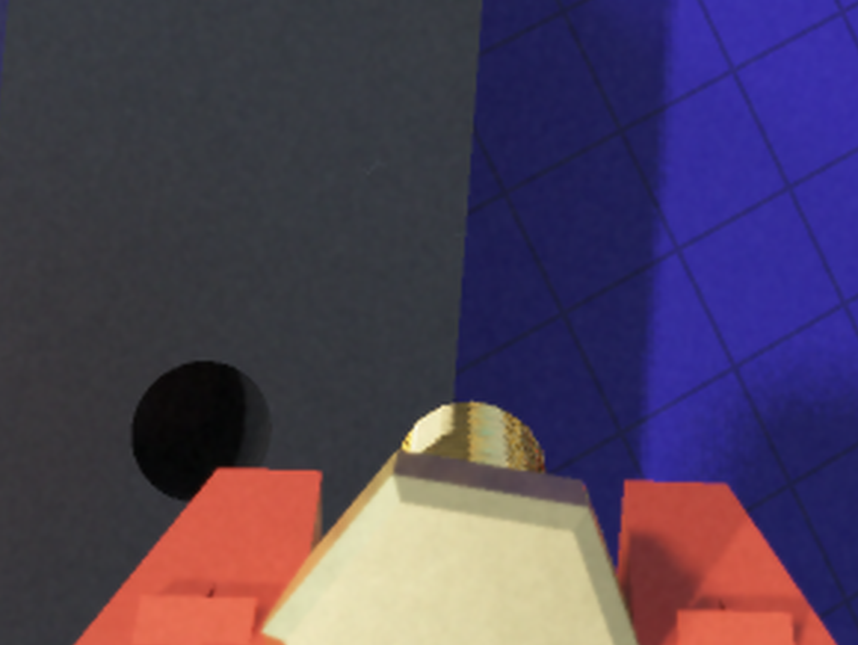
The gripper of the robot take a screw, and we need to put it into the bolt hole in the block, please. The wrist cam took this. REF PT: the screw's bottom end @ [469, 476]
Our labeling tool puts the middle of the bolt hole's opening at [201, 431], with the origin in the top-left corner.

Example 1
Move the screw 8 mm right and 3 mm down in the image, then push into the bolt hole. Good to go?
Not yet. That move goes the wrong way. Tilt the screw's tail end 13.9° right, pivoting on its tip. Move the screw 8 mm left and 3 mm down in the image. Then push it straight in.
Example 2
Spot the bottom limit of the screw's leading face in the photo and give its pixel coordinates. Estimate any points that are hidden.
[469, 552]
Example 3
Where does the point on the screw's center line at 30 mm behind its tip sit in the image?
[463, 601]
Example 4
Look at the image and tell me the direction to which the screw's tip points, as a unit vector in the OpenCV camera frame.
[-0.06, 0.07, 1.00]
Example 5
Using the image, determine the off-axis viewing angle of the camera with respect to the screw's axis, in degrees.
9.3°
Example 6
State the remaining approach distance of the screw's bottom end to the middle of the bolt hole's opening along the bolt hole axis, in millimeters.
Unclear from nearly end-on: roughly 37 to 55 mm. A side view would settle it.
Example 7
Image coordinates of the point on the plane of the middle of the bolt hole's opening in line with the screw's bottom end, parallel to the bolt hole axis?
[331, 381]
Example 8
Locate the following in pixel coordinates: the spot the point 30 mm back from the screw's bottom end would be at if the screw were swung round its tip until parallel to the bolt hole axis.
[641, 594]
